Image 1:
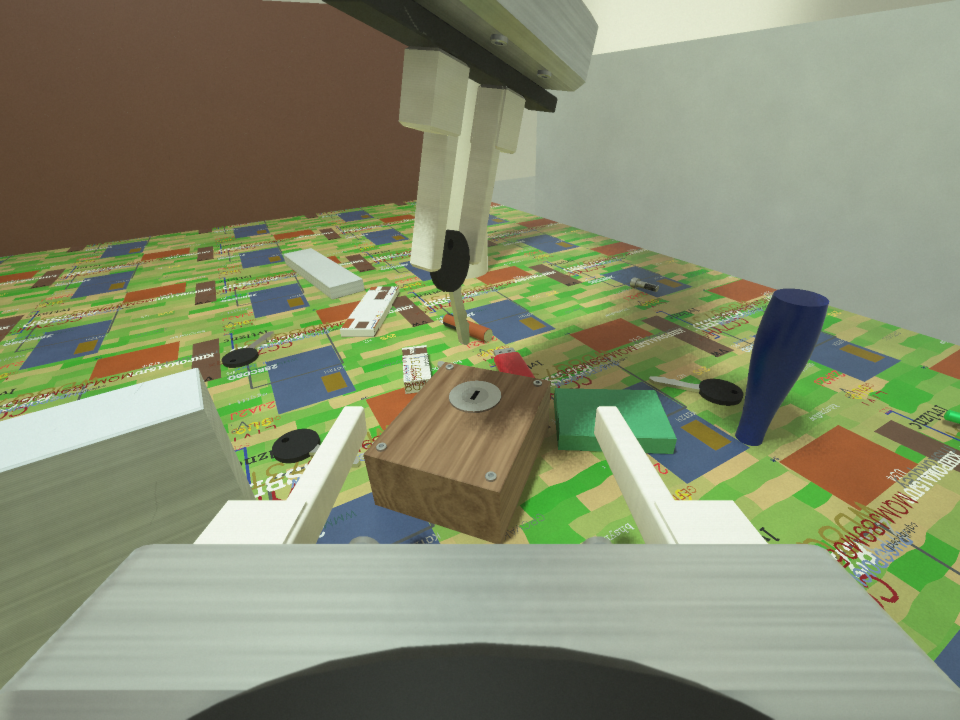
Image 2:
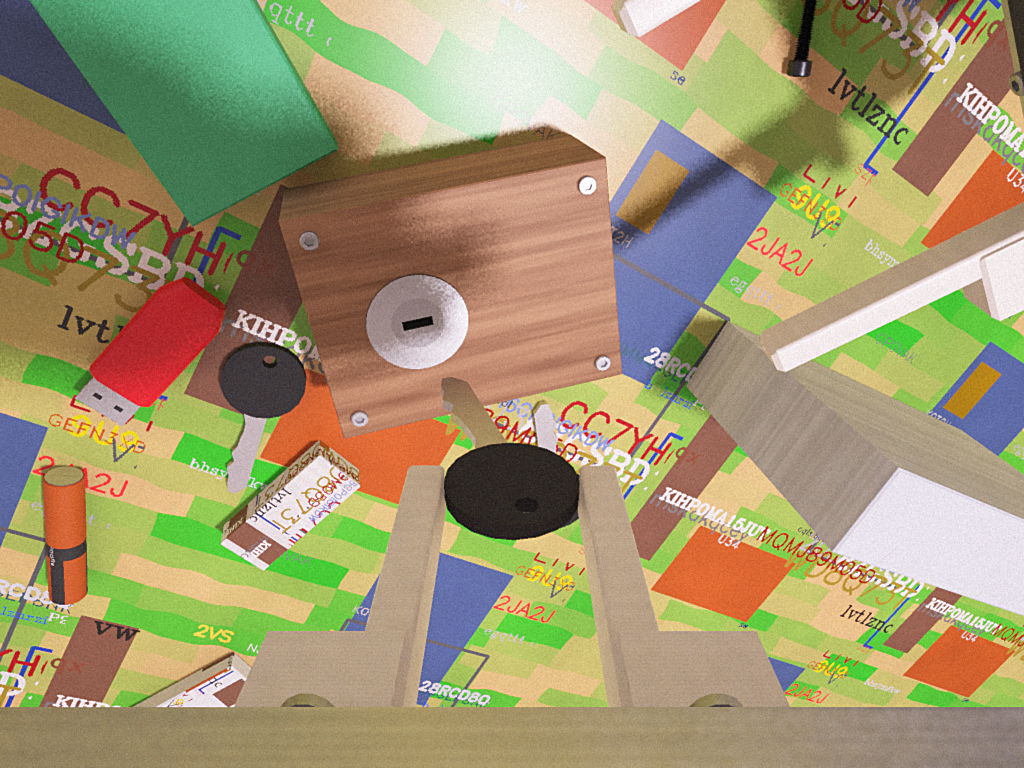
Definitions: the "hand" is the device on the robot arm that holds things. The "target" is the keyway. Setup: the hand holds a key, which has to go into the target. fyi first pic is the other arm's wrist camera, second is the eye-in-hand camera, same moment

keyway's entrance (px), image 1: (475, 395)
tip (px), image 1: (466, 343)
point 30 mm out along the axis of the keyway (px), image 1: (472, 340)
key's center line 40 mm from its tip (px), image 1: (450, 260)
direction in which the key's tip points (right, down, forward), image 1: [0.14, 0.79, 0.60]
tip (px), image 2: (446, 381)
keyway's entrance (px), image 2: (417, 323)
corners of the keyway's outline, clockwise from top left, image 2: (401, 322), (431, 315), (433, 324), (403, 331)
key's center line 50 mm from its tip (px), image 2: (534, 525)
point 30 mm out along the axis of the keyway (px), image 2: (432, 378)
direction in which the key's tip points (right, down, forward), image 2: [-0.36, -0.47, 0.81]
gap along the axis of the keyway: 29.7 mm
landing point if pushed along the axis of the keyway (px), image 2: (430, 327)
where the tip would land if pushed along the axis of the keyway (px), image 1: (469, 397)
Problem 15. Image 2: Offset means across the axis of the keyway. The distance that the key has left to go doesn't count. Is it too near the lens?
No
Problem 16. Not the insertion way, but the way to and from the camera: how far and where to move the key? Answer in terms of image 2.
1.9 mm closer to the camera
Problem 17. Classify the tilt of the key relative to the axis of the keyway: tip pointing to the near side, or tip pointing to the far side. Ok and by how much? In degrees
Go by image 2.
near side, 3 degrees
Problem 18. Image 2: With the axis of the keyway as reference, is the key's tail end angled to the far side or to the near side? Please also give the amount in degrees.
far side, 3 degrees
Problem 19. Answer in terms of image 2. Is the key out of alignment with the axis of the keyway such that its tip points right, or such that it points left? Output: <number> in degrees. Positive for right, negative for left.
-8
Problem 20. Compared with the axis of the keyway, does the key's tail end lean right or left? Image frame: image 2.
right
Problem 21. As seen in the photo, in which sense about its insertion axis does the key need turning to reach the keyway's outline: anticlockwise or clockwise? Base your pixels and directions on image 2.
anticlockwise
